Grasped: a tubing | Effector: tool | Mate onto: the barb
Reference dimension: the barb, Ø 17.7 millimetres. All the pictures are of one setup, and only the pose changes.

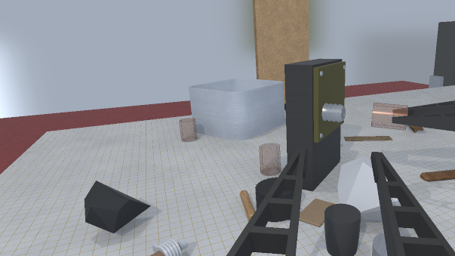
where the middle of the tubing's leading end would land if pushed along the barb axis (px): (346, 112)

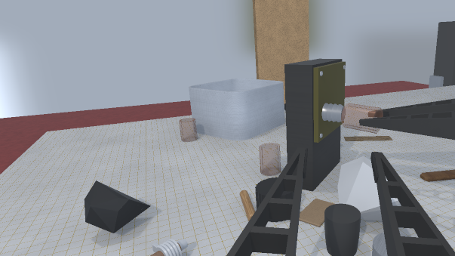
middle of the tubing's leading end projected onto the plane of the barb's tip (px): (342, 114)

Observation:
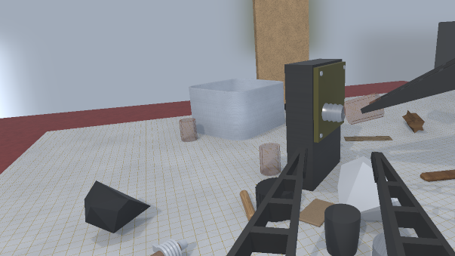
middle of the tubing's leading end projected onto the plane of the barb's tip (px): (344, 112)

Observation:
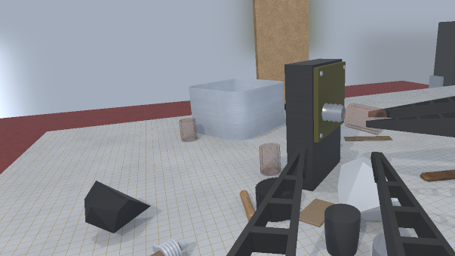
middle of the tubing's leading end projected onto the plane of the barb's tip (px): (342, 114)

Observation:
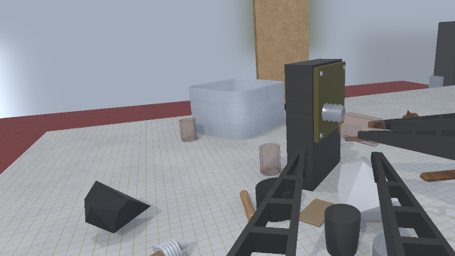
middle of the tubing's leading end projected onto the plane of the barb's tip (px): (333, 123)
